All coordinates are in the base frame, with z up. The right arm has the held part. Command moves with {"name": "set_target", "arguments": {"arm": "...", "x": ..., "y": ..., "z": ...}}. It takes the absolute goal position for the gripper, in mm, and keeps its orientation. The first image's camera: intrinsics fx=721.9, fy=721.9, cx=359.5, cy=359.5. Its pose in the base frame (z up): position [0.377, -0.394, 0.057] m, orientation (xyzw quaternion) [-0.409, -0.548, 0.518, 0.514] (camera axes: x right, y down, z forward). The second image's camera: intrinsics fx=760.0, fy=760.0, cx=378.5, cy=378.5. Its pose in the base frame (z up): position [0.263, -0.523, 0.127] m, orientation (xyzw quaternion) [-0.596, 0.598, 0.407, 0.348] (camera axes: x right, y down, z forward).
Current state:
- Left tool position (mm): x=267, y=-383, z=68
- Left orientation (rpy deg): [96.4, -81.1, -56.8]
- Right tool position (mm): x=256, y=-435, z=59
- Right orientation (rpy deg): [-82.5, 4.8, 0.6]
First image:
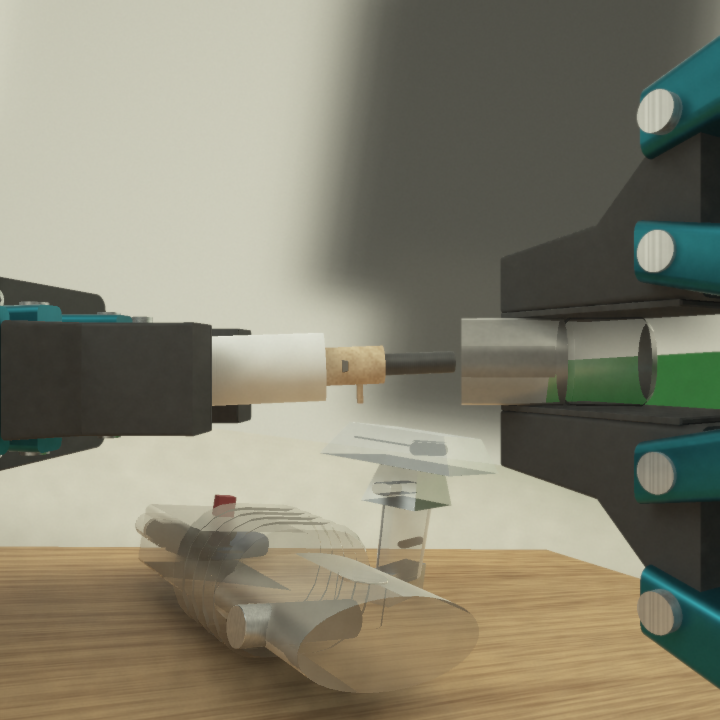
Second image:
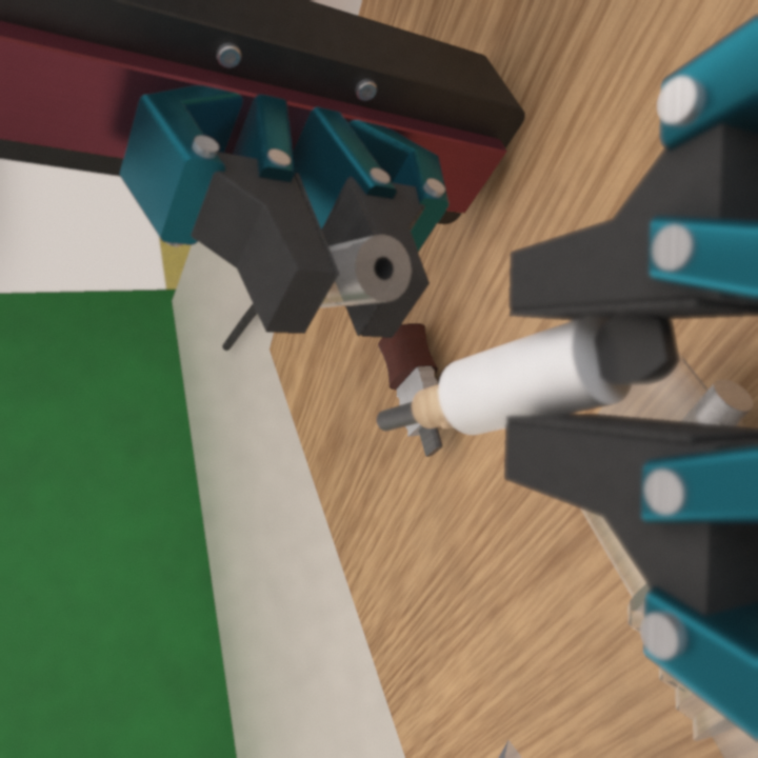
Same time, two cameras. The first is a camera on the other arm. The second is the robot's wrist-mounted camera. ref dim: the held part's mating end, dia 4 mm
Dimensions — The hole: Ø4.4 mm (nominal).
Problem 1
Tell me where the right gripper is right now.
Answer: x=256, y=-435, z=59
